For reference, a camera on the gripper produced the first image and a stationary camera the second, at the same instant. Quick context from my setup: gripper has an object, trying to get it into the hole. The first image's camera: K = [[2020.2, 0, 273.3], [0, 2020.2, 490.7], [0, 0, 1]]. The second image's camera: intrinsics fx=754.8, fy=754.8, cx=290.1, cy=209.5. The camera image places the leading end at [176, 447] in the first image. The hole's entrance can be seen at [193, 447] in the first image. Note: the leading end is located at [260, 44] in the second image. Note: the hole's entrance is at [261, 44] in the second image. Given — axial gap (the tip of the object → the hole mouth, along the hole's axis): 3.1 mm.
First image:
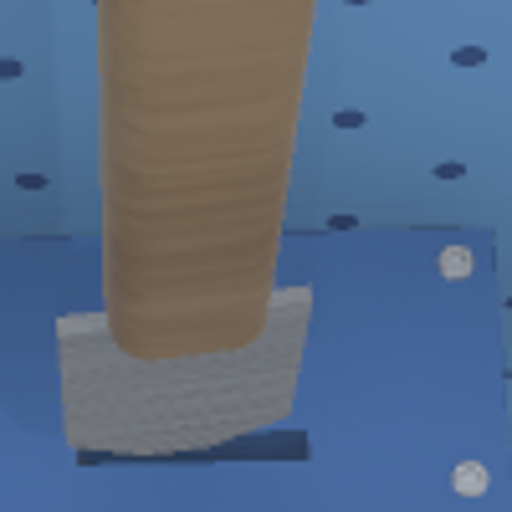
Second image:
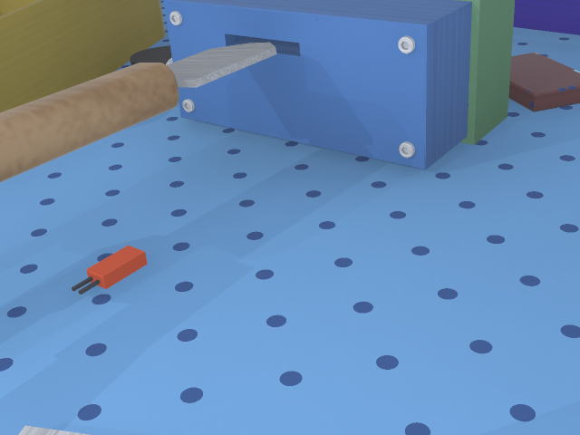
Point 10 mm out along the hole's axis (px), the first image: [191, 417]
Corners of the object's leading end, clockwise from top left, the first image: [142, 448], [208, 439], [209, 446], [144, 455]
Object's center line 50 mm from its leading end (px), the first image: [187, 266]
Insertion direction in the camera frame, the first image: [-0.01, 0.34, 0.94]
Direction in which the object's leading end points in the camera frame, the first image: [-0.07, 0.35, 0.93]
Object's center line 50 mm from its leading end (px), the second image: [131, 94]
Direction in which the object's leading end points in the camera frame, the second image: [0.64, -0.40, 0.66]
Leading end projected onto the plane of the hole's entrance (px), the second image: [266, 41]
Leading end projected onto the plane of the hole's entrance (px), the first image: [177, 456]
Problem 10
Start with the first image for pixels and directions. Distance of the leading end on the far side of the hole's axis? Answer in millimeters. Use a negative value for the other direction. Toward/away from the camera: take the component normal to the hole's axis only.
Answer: -1
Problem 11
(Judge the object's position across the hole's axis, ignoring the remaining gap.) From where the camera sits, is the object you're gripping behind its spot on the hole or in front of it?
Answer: In front
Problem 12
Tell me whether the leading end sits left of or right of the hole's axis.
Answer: Left
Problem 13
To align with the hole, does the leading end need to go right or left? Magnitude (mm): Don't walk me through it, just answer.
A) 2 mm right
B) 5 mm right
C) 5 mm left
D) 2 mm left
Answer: A
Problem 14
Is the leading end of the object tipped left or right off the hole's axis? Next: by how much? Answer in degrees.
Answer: Left, 3 deg
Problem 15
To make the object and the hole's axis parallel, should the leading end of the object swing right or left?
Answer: Right
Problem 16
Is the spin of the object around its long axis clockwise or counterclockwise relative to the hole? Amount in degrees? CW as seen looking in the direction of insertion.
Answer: Counterclockwise, 8 deg
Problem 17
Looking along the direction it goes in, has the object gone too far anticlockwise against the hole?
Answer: Yes
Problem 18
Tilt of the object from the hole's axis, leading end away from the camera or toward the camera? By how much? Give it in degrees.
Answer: 0 deg
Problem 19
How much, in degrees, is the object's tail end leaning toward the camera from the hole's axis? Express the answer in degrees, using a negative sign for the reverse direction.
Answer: 0
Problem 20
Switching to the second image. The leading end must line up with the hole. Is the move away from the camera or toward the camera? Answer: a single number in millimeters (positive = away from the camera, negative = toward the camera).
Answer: 2
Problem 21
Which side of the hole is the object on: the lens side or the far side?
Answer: the lens side
